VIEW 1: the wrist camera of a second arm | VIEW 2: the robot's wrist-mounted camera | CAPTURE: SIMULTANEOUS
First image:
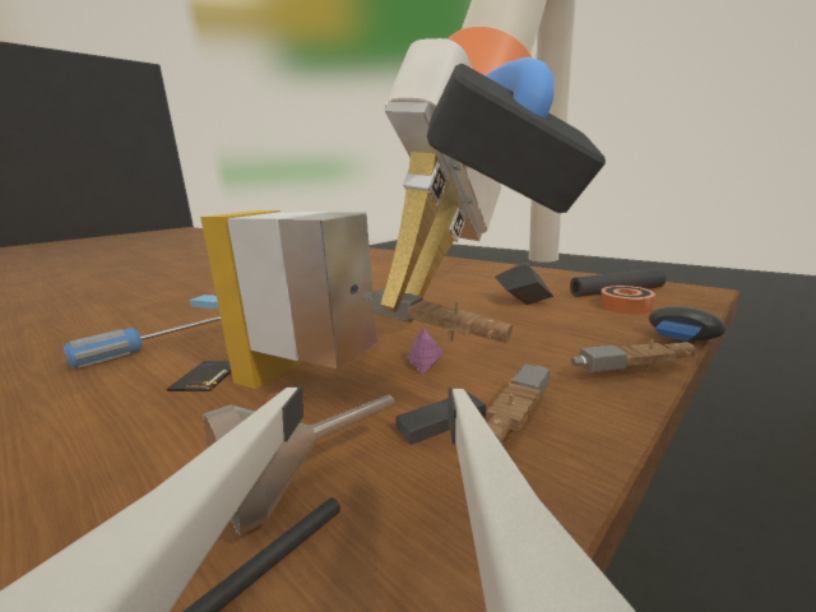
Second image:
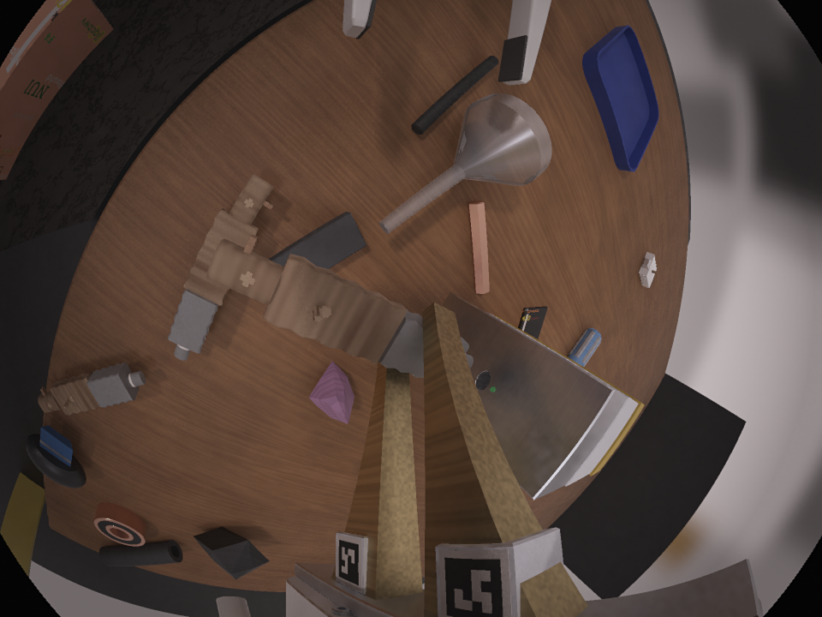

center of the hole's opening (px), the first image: [354, 289]
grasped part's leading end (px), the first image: [366, 295]
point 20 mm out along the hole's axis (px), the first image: [382, 292]
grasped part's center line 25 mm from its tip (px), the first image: [404, 306]
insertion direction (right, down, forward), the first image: [-0.87, -0.11, 0.48]
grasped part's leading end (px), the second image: [467, 364]
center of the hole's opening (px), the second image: [482, 380]
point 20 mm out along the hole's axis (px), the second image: [447, 370]
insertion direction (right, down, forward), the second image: [0.73, 0.36, 0.58]
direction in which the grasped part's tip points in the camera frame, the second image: [0.80, 0.39, 0.46]
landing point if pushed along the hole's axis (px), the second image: [484, 370]
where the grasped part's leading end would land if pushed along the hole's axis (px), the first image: [351, 294]
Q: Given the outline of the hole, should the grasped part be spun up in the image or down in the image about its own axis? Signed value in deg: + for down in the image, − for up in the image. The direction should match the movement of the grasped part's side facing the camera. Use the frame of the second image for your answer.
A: -4
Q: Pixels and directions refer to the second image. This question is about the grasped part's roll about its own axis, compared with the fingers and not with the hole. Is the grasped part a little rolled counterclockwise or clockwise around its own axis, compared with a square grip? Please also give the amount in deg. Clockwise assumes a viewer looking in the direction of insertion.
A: 31° counterclockwise
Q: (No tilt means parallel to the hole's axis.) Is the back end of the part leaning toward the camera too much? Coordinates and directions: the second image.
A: No
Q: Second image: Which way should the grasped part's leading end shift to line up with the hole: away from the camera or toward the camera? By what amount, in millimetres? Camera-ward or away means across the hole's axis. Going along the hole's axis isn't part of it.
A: 1 mm toward
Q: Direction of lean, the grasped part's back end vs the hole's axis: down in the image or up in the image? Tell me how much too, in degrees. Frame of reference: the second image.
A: 2° up
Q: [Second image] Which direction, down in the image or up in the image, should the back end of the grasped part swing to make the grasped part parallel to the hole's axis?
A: down
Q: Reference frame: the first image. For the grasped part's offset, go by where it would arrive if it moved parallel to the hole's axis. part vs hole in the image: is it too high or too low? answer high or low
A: low
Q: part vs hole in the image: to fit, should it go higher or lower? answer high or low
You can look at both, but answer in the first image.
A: high
